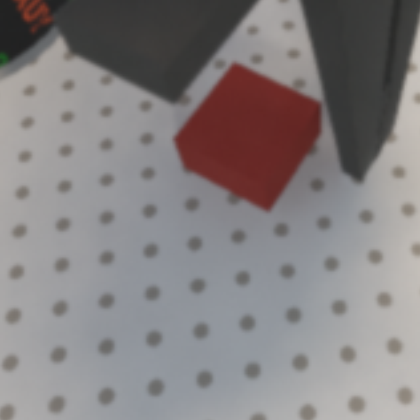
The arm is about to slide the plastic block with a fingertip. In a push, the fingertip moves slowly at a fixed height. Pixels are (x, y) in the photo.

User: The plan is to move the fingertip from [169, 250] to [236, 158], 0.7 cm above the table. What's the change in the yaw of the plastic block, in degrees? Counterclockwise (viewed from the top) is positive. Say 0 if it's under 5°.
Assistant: 0

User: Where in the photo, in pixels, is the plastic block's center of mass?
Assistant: [251, 135]

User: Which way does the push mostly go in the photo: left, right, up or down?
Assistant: up
